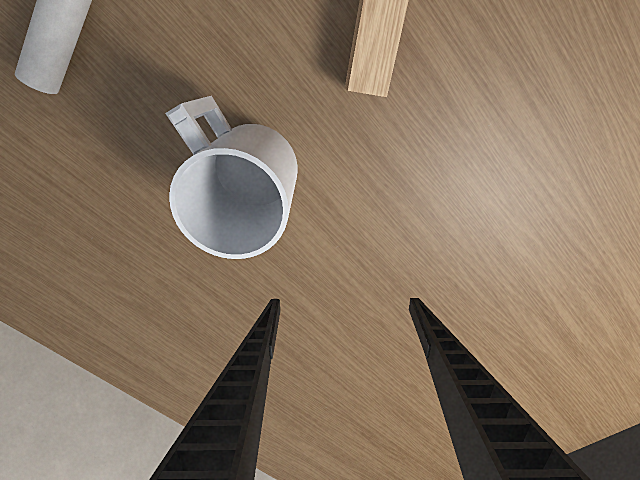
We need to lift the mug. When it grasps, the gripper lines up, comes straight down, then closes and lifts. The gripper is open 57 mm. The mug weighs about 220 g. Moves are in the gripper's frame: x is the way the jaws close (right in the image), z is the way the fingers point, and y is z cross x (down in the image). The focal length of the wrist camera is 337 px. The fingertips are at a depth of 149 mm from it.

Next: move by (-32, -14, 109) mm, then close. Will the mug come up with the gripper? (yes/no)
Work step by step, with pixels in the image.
Open fingertips: (249, 193) and (330, 192)
Their height above the table: 66 mm
Way in: clear.
The fingers overlap it by 29 mm from their tips.
Width at the pads: 3 mm
Once gripped, the pads press on it head-on.
Weight: about 220 g
Center of mass: (241, 175), 38 mm horizontally from the middle of where it's gripped
The pads can hold that.
Answer: yes

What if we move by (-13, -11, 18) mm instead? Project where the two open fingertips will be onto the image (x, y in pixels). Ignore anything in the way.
(254, 262) and (375, 261)

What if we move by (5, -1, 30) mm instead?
(296, 266) and (405, 265)

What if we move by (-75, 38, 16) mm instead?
(148, 343) and (254, 343)

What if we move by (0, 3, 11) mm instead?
(283, 294) and (403, 293)
